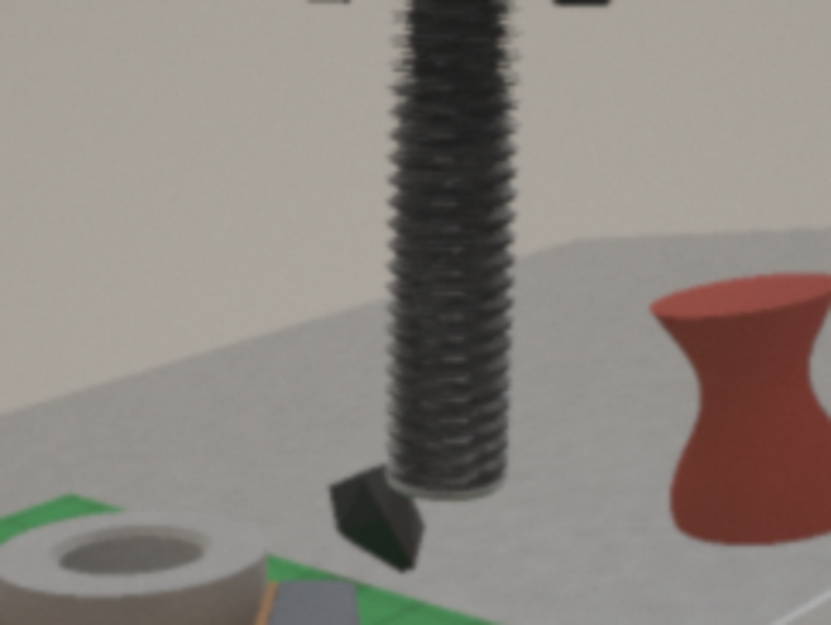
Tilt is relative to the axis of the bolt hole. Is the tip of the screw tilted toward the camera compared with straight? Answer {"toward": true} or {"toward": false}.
{"toward": false}
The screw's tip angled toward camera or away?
away
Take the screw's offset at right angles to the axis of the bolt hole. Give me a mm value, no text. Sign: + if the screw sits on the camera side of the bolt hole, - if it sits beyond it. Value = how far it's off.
-7
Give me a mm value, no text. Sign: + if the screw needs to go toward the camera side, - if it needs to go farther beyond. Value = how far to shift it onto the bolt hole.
7
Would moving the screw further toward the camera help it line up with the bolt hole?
Yes
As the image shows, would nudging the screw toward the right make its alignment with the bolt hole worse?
Yes
